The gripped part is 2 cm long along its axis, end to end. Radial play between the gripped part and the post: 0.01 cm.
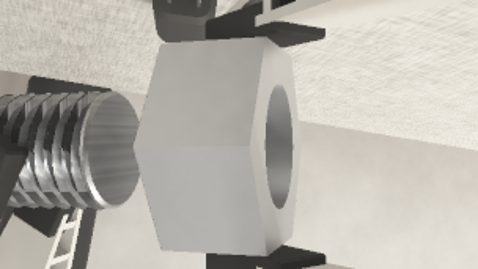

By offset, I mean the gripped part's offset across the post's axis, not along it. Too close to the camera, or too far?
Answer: Too far.

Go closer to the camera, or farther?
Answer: Closer.

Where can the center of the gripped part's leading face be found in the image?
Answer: [182, 146]

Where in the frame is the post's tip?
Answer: [118, 150]

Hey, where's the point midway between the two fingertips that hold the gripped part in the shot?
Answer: [228, 146]

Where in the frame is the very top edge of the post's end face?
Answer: [118, 95]

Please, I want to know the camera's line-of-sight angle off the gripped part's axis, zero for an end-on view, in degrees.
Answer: 67.5°

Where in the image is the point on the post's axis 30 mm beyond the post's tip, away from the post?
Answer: [266, 149]

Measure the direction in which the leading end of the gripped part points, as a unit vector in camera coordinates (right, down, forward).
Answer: [-0.96, 0.01, 0.29]

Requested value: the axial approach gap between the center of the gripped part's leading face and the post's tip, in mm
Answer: 10.6 mm

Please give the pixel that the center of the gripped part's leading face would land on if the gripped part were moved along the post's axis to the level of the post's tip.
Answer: [136, 146]
